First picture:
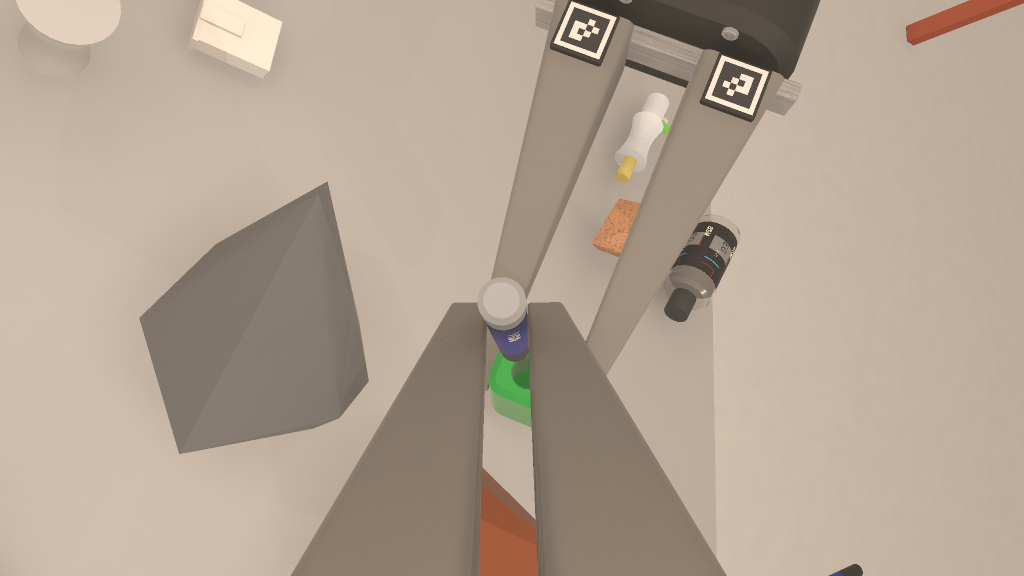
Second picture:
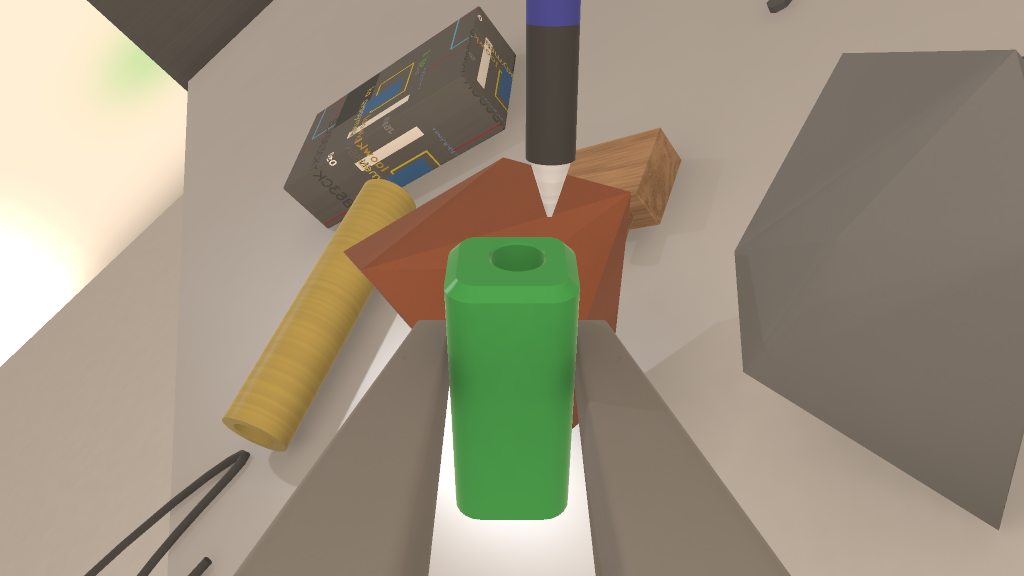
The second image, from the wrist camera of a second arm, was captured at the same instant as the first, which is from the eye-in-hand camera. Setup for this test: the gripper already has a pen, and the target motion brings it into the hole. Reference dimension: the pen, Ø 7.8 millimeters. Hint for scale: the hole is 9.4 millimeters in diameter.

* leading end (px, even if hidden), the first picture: (515, 350)
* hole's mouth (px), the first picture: (528, 372)
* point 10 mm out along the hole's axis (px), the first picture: (529, 366)
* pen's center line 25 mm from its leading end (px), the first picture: (513, 340)
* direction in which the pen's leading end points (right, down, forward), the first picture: [0.03, 0.17, 0.98]
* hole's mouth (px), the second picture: (517, 256)
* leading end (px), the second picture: (549, 216)
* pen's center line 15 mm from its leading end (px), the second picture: (551, 124)
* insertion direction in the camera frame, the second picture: [0.00, 0.85, 0.53]
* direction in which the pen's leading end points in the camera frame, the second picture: [0.00, 0.90, 0.44]
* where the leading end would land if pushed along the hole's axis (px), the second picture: (548, 264)
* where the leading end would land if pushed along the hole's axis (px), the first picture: (515, 356)
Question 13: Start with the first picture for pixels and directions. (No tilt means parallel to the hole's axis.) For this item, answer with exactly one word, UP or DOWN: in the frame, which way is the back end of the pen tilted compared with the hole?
DOWN
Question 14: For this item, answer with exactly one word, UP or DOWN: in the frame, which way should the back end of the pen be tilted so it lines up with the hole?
UP
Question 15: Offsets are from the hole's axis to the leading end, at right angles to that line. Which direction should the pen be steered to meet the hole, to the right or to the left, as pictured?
It should be steered to the right.
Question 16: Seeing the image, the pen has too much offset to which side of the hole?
The left
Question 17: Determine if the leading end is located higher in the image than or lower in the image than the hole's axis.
higher
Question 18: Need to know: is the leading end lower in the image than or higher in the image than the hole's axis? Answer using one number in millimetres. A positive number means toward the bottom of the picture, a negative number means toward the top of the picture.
-4.5
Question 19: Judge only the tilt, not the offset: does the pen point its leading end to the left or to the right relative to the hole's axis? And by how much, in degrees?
2° right
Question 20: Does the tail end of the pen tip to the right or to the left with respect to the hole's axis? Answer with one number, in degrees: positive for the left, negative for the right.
2
